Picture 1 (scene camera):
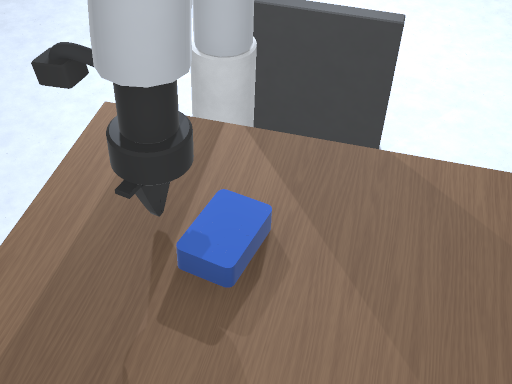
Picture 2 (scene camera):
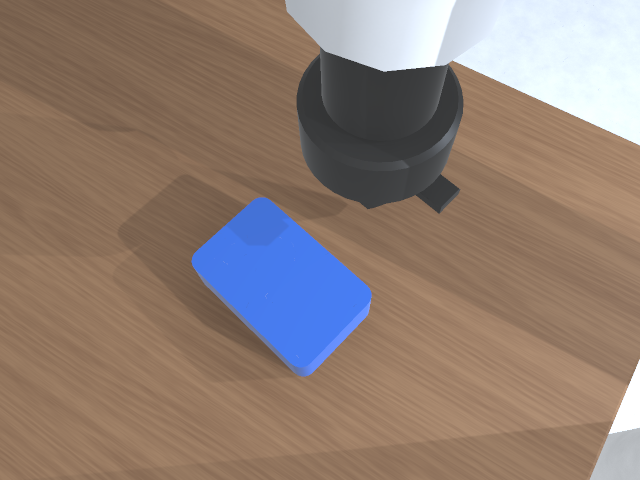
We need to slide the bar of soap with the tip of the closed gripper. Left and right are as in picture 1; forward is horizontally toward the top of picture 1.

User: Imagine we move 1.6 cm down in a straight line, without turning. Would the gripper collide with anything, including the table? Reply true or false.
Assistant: true
